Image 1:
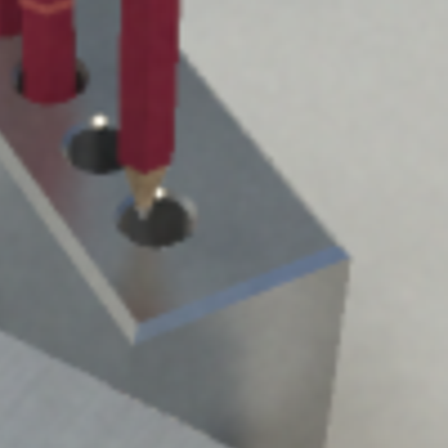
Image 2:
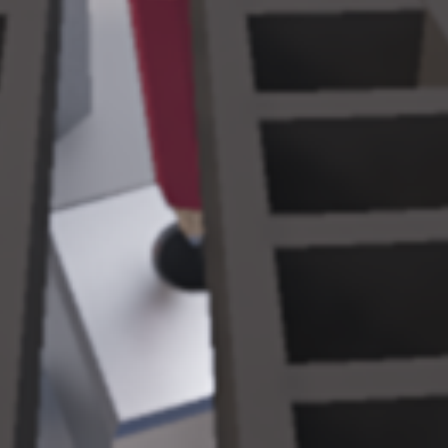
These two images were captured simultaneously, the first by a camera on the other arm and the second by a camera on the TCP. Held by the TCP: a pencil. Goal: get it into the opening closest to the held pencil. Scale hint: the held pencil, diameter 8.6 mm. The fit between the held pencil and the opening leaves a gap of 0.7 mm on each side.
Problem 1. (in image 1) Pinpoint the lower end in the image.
[143, 218]
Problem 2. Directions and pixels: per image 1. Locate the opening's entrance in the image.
[156, 217]
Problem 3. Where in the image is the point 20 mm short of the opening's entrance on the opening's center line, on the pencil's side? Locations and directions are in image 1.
[159, 108]
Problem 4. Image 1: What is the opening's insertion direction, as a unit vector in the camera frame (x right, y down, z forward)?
[0.04, 0.56, 0.83]
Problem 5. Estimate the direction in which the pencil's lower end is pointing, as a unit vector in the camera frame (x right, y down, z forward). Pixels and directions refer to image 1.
[0.04, 0.48, 0.88]
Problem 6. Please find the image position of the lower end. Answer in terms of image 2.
[195, 241]
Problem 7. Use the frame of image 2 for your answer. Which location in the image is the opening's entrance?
[196, 254]
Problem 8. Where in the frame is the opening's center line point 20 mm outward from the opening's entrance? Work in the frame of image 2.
[201, 173]
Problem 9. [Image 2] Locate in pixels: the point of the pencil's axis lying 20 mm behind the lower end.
[185, 158]
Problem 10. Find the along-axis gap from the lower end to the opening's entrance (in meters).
0.000
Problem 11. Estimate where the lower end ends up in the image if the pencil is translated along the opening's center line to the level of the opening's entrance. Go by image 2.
[195, 242]
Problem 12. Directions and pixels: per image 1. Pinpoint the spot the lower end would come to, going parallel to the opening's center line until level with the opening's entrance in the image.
[143, 219]
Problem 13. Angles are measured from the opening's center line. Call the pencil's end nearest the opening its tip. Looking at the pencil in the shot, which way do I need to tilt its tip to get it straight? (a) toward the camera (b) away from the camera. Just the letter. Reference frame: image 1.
a
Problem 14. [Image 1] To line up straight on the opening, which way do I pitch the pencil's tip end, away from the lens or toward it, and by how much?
Toward the lens, 5°
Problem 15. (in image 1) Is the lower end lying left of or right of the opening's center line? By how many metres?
0.002 m left
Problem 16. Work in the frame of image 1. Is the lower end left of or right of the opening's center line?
Left
